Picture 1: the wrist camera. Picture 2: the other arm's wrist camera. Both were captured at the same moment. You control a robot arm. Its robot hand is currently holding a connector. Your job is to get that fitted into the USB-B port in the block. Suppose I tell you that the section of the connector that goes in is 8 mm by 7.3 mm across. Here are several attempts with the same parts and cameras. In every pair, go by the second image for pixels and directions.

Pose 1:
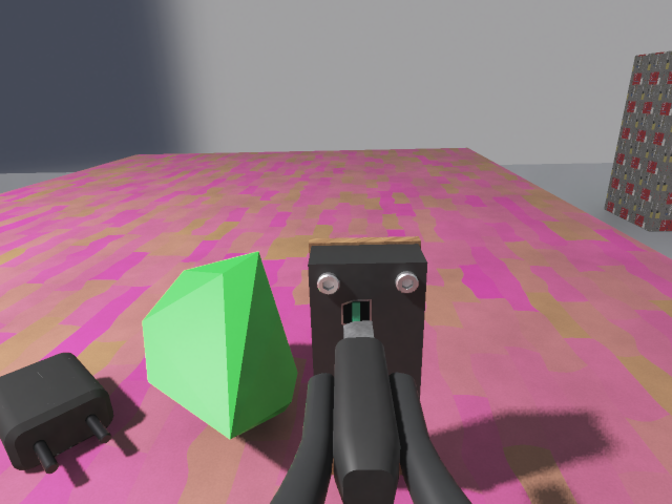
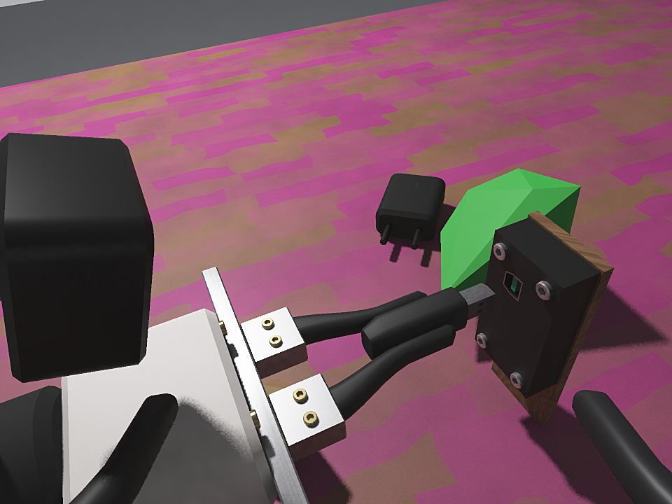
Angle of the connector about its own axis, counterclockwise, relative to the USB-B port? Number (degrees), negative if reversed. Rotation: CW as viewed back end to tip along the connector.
0.0
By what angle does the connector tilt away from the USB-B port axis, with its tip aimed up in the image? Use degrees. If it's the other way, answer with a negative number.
0.0

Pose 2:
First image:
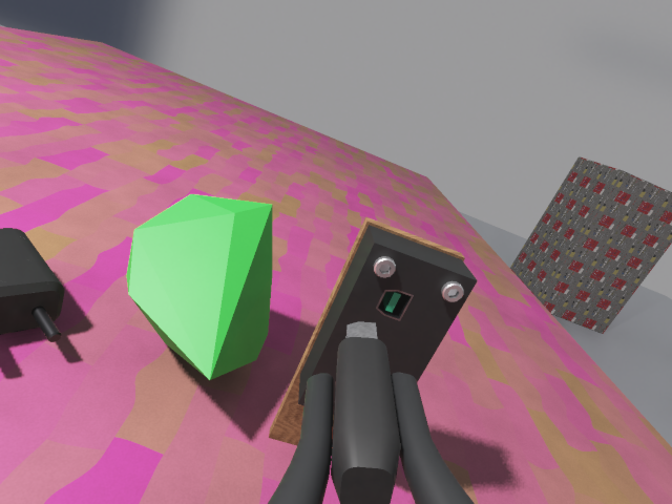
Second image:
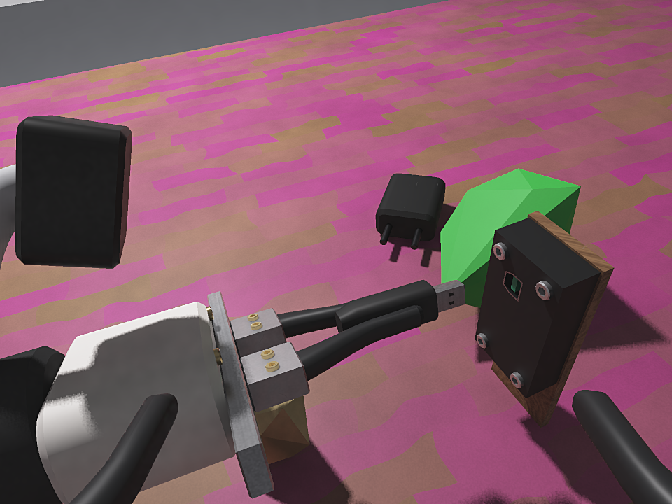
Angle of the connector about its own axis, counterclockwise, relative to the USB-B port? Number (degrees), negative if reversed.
18.6
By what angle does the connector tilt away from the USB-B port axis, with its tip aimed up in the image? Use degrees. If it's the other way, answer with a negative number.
-4.6
